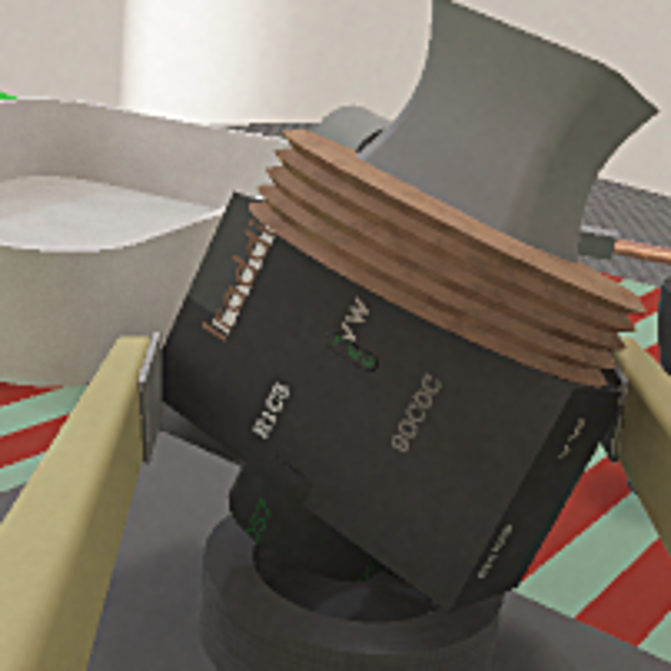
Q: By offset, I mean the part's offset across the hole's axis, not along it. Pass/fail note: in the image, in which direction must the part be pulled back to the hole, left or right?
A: Right

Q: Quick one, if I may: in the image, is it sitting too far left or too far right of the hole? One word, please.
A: left

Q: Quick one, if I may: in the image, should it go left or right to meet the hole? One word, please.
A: right

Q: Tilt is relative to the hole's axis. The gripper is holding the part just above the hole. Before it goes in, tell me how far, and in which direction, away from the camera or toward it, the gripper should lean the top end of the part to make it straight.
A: 8 degrees, toward the camera

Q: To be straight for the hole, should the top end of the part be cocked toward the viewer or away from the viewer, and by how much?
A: Toward the viewer, 8°

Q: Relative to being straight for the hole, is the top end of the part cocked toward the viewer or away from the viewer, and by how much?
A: Away from the viewer, 8°

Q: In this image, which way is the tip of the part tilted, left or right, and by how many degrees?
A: Left, 19 degrees

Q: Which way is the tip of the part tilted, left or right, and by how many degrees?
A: Left, 19 degrees
